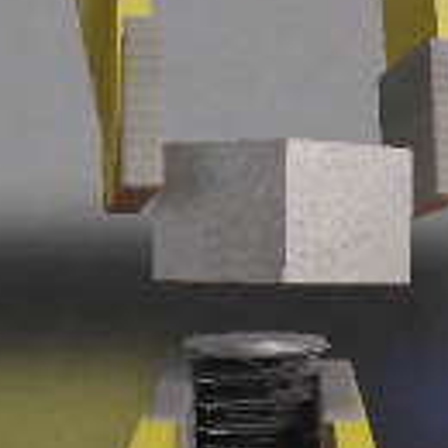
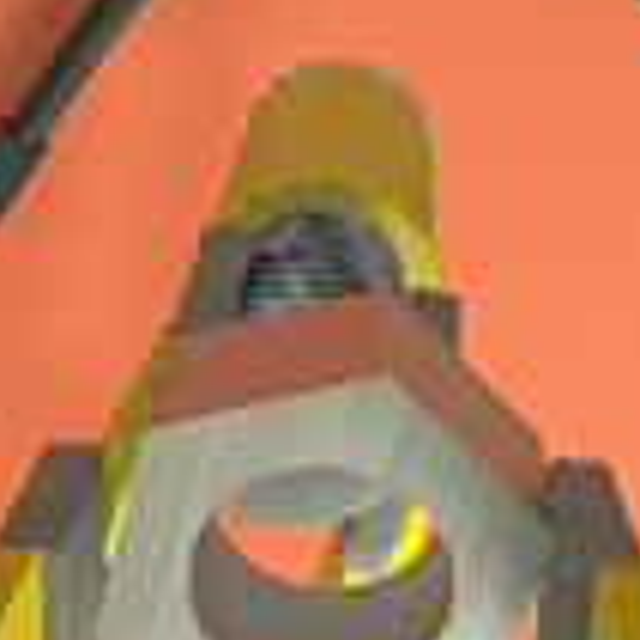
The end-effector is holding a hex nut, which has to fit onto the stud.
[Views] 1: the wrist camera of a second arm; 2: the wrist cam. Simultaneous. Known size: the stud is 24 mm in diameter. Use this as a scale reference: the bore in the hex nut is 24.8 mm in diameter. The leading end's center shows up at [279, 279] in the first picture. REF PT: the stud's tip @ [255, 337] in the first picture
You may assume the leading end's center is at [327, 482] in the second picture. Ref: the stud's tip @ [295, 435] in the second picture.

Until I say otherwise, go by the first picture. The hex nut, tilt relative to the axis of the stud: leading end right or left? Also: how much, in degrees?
left, 1°
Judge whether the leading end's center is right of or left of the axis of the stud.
right
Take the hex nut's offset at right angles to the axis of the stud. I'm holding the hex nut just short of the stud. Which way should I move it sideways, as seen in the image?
Left.
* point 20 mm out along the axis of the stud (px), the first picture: [254, 212]
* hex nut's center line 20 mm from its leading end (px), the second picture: [320, 585]
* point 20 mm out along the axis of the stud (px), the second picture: [282, 526]
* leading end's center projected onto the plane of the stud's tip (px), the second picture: [331, 441]
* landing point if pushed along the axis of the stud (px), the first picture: [279, 337]
